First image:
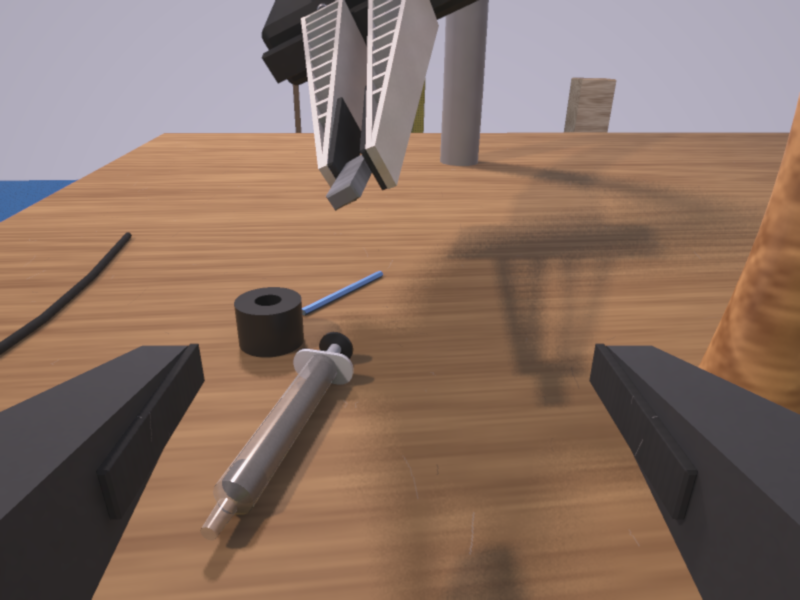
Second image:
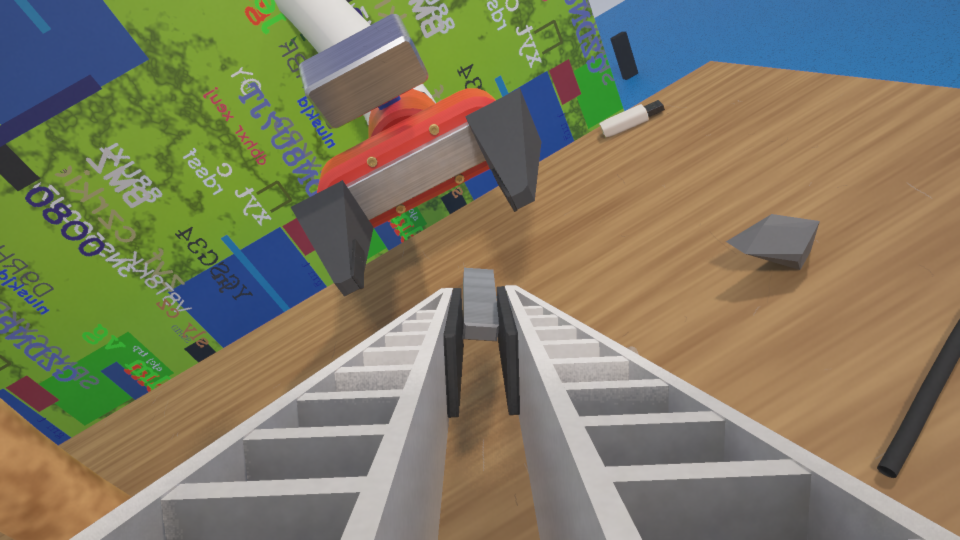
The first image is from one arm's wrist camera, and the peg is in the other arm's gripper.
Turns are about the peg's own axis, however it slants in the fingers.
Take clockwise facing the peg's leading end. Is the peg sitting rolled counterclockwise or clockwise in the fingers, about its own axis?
counterclockwise
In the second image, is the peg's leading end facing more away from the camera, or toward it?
away
